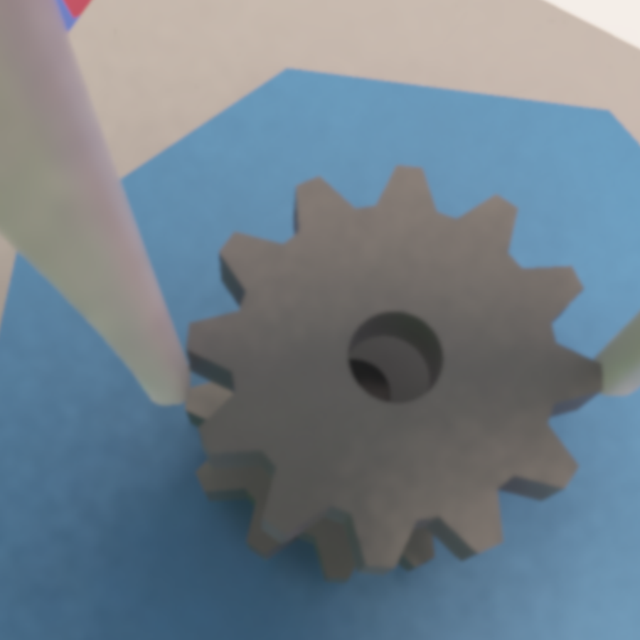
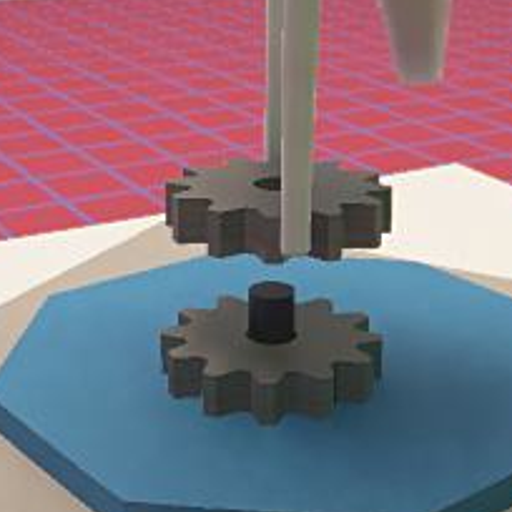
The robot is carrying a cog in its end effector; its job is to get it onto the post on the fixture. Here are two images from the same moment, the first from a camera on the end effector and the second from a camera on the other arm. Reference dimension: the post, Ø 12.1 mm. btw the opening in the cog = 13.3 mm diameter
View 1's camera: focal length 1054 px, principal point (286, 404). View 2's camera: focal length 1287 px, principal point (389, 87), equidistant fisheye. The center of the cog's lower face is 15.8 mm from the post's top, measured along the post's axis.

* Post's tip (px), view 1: (354, 394)
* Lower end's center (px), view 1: (385, 378)
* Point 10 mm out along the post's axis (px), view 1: (358, 378)
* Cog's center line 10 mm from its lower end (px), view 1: (394, 360)
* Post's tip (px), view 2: (272, 289)
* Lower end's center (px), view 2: (278, 227)
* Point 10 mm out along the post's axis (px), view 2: (272, 253)
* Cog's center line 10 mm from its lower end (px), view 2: (279, 190)
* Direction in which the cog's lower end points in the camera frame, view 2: [-0.04, 0.98, 0.19]
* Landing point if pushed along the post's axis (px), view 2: (277, 284)
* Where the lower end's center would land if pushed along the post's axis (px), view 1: (376, 404)
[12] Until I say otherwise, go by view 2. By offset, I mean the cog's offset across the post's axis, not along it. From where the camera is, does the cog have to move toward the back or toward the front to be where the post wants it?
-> front
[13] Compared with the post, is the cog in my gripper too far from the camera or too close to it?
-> It's too far from the camera.
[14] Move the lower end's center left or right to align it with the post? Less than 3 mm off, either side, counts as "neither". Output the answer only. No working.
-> neither
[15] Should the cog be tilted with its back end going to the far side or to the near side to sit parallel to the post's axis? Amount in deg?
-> Near side, 2°
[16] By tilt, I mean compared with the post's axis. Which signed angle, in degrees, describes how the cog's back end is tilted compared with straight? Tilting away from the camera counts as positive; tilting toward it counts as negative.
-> +2°
